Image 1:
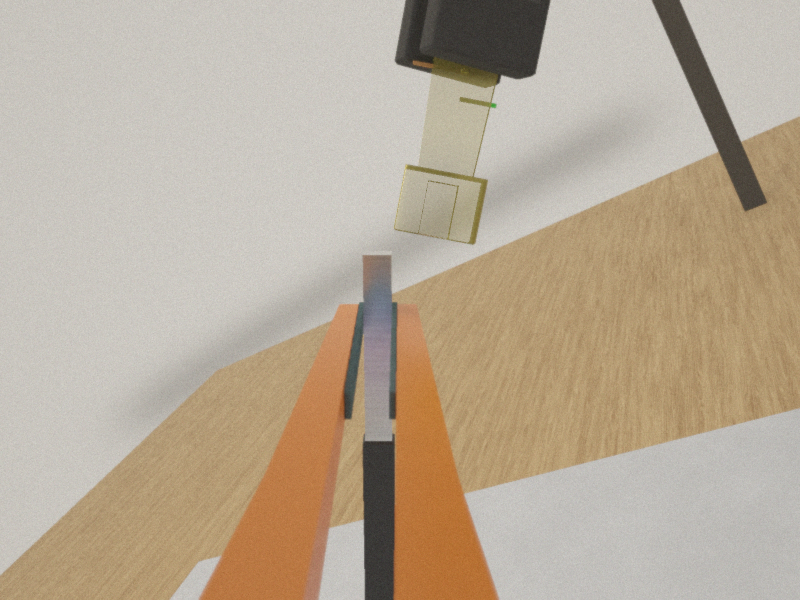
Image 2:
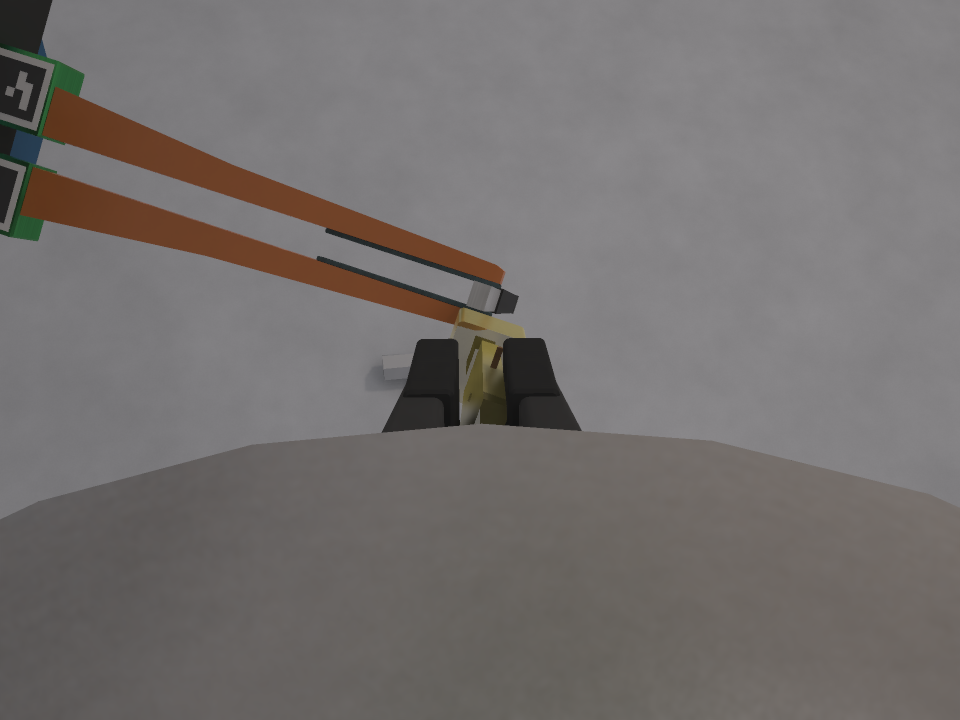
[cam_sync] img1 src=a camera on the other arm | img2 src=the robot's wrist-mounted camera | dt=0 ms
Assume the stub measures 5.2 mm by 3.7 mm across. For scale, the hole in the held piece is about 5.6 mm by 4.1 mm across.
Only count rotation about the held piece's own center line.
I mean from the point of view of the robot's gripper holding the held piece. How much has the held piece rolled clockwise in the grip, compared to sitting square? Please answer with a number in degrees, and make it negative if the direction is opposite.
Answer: 19.4
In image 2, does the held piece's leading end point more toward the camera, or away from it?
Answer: away
